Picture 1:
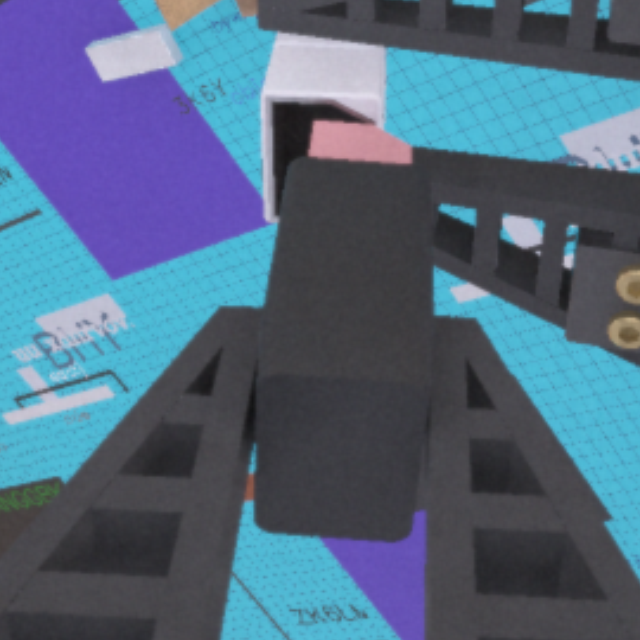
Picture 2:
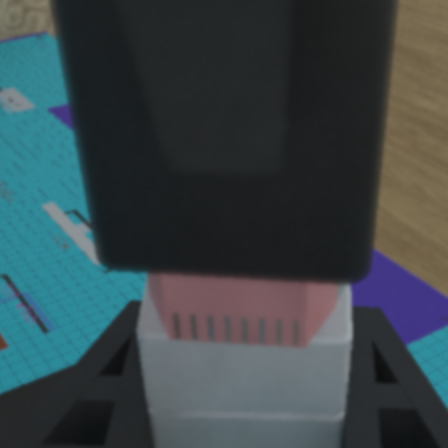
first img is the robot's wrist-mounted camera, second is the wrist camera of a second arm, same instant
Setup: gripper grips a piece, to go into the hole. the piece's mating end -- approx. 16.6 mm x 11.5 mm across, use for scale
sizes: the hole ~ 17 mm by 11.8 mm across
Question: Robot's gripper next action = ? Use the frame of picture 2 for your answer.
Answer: Twist the piece 3 degrees counterclockwise, as seen from its back end. Shift the piece 4.9 mm away from the camera. Then slide it straight in.
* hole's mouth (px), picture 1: [320, 162]
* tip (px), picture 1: [359, 181]
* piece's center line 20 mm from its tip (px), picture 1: [350, 292]
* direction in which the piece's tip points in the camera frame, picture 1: [0.03, -0.49, 0.87]
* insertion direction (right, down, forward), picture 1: [0.04, -0.49, 0.87]
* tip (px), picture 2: [244, 292]
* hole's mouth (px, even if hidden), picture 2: [248, 276]
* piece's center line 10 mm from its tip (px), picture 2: [241, 215]
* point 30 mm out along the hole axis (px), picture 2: [243, 17]
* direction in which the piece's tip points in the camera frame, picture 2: [-0.02, 0.77, 0.64]
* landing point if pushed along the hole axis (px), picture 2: [244, 317]
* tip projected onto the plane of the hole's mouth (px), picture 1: [360, 164]
